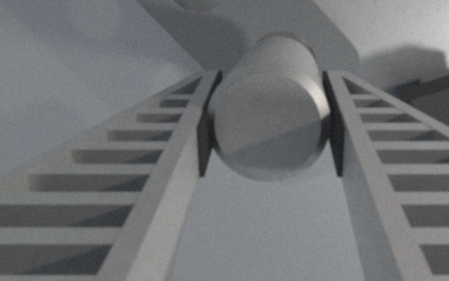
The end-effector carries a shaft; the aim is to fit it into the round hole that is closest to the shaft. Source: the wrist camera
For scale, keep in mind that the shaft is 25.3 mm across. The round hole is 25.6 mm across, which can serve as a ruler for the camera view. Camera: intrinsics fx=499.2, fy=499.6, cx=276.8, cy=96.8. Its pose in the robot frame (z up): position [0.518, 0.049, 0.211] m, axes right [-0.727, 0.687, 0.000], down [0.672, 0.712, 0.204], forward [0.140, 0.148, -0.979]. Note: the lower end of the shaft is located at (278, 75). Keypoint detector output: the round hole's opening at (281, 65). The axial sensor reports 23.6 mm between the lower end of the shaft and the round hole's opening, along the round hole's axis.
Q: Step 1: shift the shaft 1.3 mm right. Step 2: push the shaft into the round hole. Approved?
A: No. Tilt the shaft's rear end 2.1° right, pivoting on its tip. Then make that move, and guide it straight in.
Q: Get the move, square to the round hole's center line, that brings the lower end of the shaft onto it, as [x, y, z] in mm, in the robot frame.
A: [-0.8, 1.0, 0.0]
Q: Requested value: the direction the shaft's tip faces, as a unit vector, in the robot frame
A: [-0.03, 0.03, -1.00]
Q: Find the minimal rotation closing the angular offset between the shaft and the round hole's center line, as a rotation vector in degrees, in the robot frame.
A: [-2, -1, 0]
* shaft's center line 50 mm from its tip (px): (270, 111)
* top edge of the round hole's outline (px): (281, 31)
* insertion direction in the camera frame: [0.00, -0.20, 0.98]
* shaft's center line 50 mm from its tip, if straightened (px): (279, 111)
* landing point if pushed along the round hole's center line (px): (278, 65)
